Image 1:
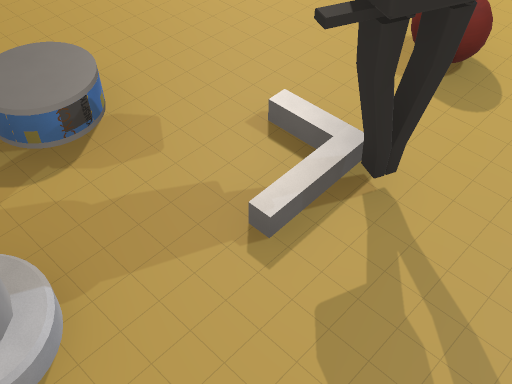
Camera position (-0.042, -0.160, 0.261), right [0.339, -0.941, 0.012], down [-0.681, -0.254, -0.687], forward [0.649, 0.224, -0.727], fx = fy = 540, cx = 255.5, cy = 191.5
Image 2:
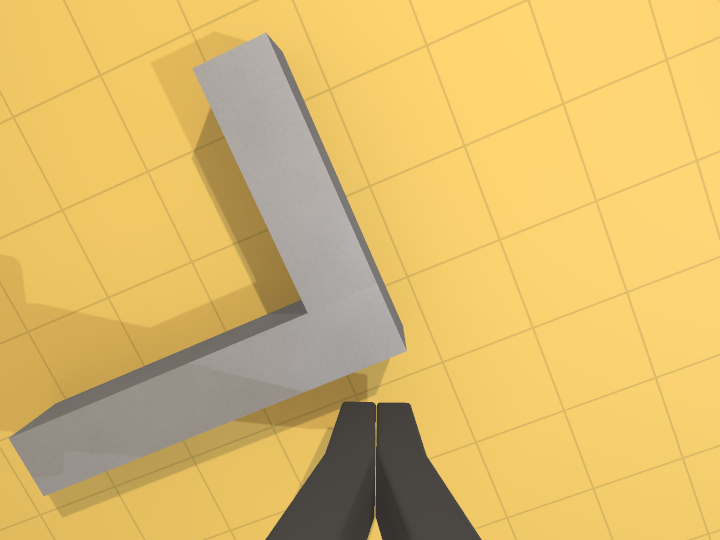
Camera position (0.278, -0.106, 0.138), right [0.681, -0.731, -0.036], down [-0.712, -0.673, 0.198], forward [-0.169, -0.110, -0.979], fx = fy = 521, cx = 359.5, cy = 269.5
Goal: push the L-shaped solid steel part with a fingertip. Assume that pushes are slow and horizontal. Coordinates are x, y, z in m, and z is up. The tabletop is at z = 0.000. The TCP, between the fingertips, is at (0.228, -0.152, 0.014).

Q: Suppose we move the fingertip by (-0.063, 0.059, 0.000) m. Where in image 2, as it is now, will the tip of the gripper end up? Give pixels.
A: (52, 446)

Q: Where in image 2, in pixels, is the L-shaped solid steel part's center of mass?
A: (242, 309)

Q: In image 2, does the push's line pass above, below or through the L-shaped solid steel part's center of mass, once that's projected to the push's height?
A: Below it

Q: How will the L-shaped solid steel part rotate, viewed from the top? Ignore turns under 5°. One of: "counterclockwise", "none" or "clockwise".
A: clockwise
